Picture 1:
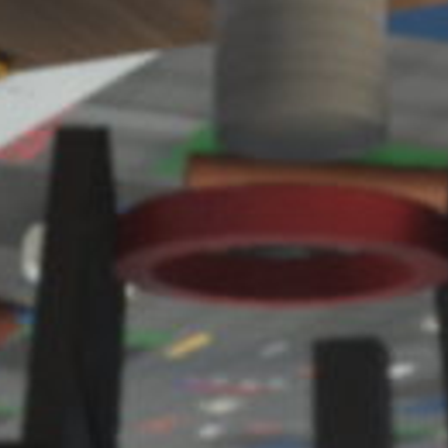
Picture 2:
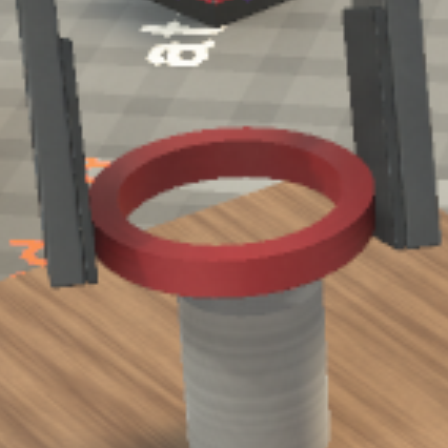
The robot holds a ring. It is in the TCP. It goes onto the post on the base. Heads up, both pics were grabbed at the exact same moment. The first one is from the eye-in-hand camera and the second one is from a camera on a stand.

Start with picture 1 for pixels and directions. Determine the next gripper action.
It's lined up and straight, so slide it straight on.
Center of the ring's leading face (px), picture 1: [282, 227]
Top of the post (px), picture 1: [301, 137]
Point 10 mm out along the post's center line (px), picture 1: [302, 255]
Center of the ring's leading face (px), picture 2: [232, 228]
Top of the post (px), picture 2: [249, 279]
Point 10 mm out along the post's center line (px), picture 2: [243, 188]
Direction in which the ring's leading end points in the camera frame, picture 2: [0.05, 0.84, 0.54]
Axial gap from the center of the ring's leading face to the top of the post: 7.0 mm
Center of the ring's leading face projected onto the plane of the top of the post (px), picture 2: [236, 292]
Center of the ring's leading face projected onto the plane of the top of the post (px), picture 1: [282, 145]
